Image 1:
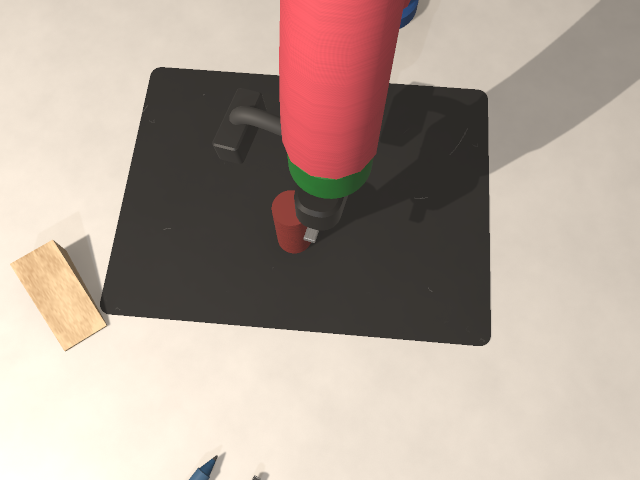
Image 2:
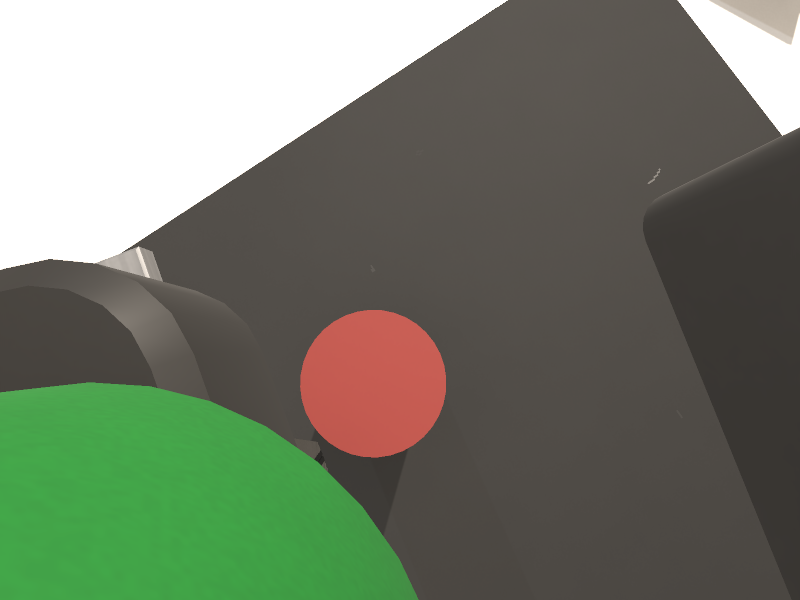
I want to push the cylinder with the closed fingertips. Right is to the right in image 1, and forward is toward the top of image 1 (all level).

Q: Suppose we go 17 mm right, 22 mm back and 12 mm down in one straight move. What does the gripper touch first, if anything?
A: Nothing
